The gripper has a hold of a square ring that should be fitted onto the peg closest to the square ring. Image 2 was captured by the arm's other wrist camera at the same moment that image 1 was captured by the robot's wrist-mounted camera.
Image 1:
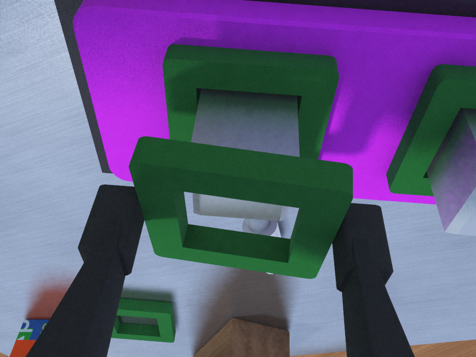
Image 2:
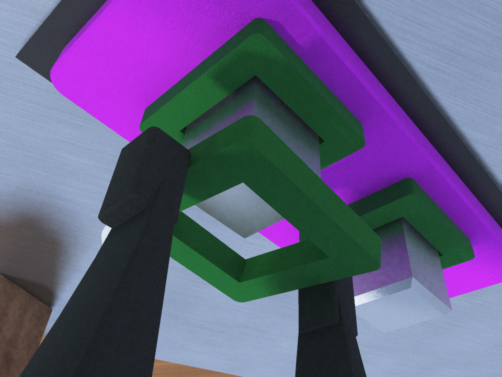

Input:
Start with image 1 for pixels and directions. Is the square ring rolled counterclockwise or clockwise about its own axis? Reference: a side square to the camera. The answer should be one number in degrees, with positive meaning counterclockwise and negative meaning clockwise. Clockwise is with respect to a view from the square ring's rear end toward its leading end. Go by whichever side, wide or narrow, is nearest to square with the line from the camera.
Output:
+3

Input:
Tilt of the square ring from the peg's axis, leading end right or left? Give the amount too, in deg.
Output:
Right, 5°

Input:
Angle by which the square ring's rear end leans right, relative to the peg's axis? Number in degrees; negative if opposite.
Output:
-5

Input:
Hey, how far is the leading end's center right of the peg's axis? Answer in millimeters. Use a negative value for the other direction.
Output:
0

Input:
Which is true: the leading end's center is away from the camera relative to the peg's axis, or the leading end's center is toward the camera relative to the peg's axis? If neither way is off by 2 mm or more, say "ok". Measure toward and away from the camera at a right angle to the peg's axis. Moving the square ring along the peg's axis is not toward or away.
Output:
ok

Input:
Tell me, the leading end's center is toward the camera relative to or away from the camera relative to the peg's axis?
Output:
Toward

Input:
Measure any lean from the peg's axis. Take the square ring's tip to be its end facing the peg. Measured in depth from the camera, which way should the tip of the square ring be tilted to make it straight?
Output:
Away from the camera

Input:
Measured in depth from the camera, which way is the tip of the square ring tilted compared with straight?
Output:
Toward the camera
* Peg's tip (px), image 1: (241, 192)
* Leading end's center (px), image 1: (240, 205)
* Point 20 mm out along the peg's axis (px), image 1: (236, 262)
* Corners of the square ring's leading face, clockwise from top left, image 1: (136, 133), (355, 163), (316, 256), (161, 233)
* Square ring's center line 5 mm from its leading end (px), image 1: (237, 223)
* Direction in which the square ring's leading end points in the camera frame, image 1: [0.14, -0.81, 0.56]
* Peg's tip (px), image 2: (246, 201)
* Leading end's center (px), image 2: (247, 215)
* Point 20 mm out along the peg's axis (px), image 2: (239, 275)
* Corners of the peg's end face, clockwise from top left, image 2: (182, 196), (248, 155), (310, 206), (244, 238)
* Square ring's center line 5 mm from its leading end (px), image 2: (242, 232)
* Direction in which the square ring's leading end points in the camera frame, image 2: [0.20, -0.75, 0.63]
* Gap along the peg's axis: 5 mm
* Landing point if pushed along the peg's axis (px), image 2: (248, 199)
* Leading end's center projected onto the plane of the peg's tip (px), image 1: (241, 190)
